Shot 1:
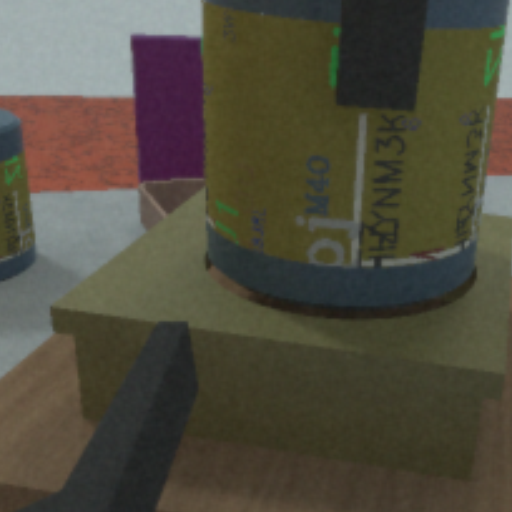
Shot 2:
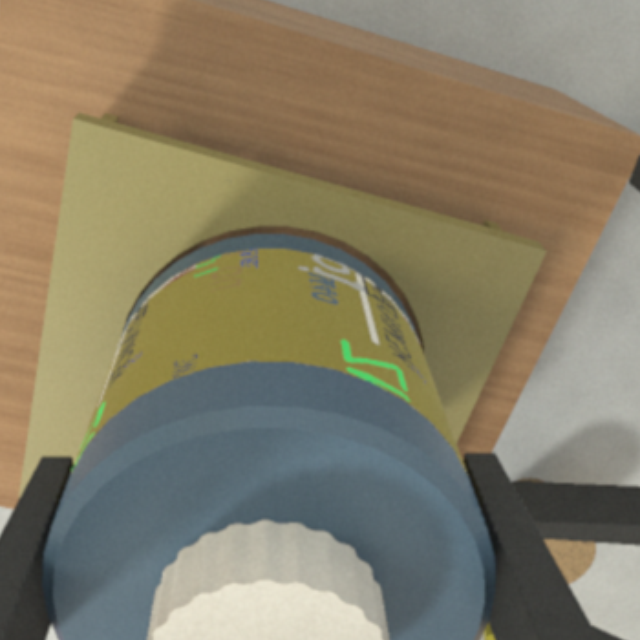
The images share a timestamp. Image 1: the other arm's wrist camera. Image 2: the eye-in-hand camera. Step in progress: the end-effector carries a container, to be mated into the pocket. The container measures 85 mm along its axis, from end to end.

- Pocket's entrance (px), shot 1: [342, 259]
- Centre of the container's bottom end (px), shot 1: [342, 256]
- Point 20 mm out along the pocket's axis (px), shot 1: [347, 181]
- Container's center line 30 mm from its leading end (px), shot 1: [348, 138]
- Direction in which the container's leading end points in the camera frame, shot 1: [-0.08, 0.90, 0.43]
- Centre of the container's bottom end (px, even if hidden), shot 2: [268, 378]
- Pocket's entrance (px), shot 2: [271, 376]
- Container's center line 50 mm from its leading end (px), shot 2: [268, 514]
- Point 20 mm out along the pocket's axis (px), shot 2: [272, 422]
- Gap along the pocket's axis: 0.4 mm
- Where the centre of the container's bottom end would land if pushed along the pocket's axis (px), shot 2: [268, 377]
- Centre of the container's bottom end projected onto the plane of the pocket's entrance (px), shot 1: [341, 258]
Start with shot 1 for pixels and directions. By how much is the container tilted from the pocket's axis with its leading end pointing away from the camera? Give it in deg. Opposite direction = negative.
0
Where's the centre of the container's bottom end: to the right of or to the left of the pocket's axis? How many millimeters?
Left, 0.2 mm
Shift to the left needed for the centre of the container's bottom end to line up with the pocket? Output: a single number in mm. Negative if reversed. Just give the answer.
-0.2
